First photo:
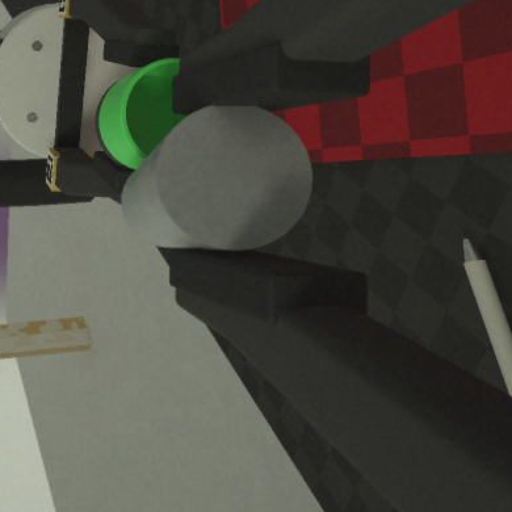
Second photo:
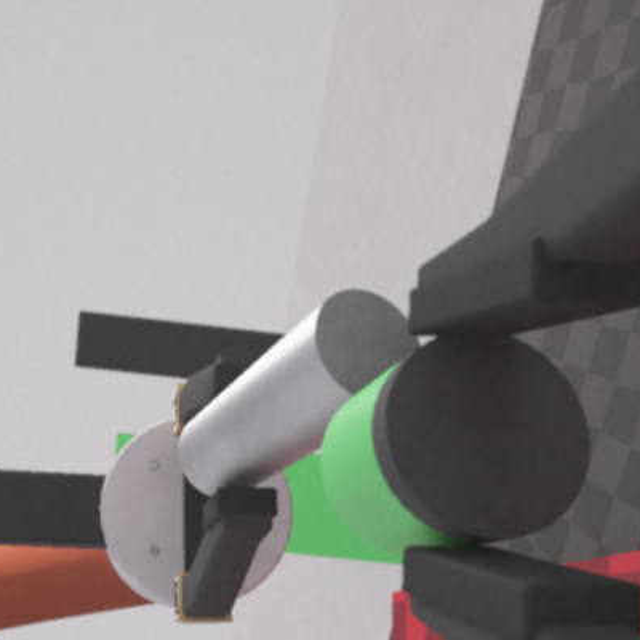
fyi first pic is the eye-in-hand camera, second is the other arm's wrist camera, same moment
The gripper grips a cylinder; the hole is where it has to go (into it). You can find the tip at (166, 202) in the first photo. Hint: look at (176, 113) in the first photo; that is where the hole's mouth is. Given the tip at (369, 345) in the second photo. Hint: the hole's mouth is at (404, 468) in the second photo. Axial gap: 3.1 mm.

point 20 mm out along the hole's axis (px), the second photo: (360, 488)

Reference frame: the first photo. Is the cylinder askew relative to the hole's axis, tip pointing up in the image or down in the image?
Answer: down

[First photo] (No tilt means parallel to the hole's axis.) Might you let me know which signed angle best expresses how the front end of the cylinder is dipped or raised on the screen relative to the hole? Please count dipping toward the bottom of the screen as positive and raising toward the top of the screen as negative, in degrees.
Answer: +7°
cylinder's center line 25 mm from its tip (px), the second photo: (302, 395)

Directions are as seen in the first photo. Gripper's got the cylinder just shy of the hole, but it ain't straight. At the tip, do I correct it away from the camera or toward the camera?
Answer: Toward

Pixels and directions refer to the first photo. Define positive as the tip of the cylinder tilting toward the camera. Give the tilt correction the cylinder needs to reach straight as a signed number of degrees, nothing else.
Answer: 12
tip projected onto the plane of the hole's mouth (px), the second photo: (376, 339)
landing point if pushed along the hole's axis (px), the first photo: (162, 202)

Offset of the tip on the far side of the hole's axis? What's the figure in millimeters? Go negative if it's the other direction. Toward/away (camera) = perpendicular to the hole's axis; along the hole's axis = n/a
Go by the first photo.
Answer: -5.8
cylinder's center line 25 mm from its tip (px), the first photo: (183, 195)
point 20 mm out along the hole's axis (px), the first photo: (208, 105)
